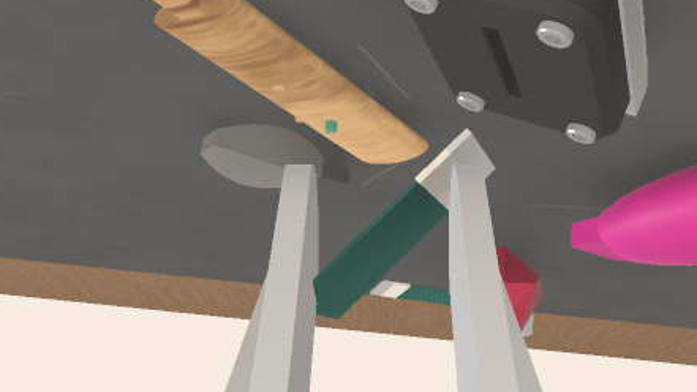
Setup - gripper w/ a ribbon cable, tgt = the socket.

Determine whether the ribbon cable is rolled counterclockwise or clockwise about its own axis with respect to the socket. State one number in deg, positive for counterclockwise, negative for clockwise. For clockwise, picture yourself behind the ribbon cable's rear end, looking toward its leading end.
-6
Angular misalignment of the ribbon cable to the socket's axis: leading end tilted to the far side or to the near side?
Near side
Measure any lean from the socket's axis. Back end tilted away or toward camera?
away
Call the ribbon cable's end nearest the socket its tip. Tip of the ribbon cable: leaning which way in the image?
Right
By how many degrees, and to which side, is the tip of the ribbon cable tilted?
23° to the right
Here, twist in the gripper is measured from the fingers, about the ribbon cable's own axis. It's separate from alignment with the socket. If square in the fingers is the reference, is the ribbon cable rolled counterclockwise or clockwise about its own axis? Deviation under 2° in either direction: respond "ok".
Counterclockwise
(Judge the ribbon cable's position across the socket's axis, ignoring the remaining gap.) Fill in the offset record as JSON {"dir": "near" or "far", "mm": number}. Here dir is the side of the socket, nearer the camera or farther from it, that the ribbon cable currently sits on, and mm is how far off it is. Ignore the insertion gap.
{"dir": "far", "mm": 2.8}
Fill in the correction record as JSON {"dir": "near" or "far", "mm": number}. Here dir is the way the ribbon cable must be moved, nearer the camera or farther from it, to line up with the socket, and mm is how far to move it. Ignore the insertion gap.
{"dir": "near", "mm": 2.8}
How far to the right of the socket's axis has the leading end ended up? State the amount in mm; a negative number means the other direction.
1.9
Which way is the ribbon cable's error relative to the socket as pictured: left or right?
Right
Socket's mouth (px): (503, 66)
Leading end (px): (482, 149)
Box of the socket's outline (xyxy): [481, 27, 523, 100]
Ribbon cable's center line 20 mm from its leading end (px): (386, 242)
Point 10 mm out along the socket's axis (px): (478, 125)
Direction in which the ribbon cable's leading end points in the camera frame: [0.71, -0.70, -0.06]
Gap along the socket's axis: 12.3 mm
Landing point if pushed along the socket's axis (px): (512, 77)
